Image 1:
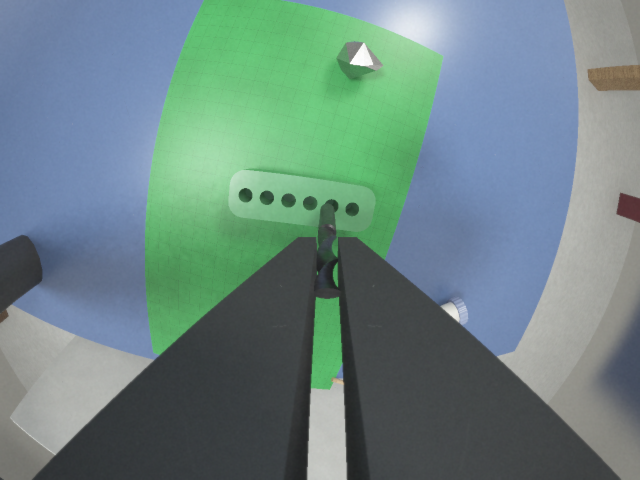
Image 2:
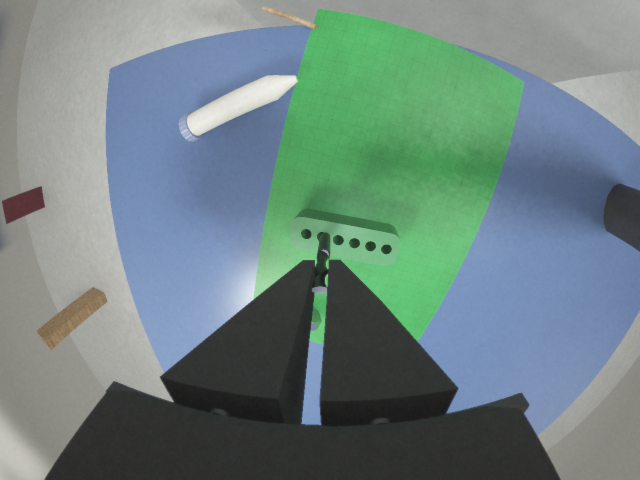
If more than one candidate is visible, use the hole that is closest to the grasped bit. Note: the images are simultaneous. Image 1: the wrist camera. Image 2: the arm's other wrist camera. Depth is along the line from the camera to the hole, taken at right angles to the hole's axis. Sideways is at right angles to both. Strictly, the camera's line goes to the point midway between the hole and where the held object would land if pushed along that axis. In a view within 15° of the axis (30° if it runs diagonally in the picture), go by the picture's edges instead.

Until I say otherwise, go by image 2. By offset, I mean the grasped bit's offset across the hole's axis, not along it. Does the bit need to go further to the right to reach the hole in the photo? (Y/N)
N
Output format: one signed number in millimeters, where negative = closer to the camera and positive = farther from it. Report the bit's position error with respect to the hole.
-2.9
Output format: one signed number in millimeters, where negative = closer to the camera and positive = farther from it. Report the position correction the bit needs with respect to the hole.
2.9
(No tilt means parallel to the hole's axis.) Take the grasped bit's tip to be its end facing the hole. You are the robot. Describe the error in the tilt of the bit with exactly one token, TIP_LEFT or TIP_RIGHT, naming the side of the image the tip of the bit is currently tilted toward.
TIP_LEFT
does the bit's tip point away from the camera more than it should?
yes
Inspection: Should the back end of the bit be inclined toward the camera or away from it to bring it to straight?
The back end should be inclined 7° away from the camera.
